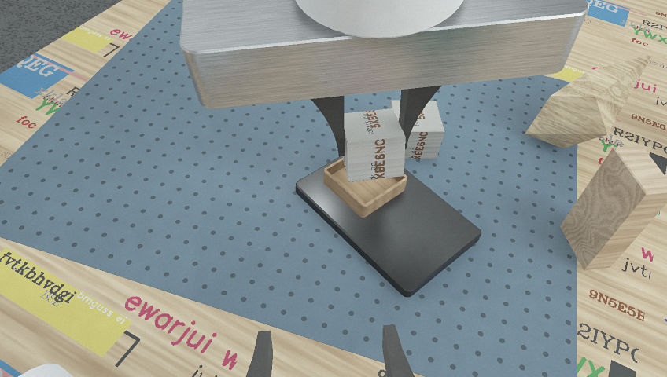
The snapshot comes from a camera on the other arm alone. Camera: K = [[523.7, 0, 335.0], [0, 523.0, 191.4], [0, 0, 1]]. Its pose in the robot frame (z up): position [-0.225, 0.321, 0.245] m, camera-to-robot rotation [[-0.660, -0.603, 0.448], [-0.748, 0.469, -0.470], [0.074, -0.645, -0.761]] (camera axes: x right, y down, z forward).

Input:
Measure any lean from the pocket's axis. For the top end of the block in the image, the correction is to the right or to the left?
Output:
right
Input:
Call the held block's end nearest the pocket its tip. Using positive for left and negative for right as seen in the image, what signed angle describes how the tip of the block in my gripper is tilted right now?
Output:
-9°
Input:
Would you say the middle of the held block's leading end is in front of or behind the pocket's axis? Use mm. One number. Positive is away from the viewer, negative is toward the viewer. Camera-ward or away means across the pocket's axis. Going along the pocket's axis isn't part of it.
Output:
-7.2
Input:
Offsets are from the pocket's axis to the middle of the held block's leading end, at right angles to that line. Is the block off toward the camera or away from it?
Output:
toward
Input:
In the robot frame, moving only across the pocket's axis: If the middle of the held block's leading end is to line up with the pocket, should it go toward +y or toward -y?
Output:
-y
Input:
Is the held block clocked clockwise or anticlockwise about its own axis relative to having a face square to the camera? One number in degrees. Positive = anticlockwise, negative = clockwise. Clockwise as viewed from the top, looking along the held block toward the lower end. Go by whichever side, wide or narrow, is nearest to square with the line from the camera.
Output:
10
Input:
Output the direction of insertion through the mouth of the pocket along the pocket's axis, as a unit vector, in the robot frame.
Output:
[0.00, 0.00, -1.00]
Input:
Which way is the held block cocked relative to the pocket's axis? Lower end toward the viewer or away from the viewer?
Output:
Toward
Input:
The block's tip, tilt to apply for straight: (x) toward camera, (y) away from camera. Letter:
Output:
y
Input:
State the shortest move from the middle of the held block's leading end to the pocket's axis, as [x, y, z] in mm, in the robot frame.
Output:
[6.1, -4.2, 0.0]
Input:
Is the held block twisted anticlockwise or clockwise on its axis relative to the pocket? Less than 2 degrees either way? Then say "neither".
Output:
Clockwise
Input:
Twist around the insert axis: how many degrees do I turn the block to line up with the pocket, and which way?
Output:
35°, counterclockwise
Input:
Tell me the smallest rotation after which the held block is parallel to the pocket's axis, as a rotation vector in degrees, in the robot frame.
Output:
[-3, -14, 0]
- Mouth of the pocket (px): (365, 173)
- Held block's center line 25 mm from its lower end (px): (371, 125)
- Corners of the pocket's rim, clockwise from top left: (326, 169), (366, 145), (405, 177), (364, 204)
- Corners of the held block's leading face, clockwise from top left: (342, 152), (391, 147), (402, 176), (349, 182)
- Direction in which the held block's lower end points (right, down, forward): [0.05, 0.79, 0.61]
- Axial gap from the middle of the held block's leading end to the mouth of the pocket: 16.3 mm
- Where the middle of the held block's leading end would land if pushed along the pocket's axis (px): (367, 183)
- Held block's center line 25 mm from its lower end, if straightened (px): (377, 131)
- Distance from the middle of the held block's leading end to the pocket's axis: 7.5 mm
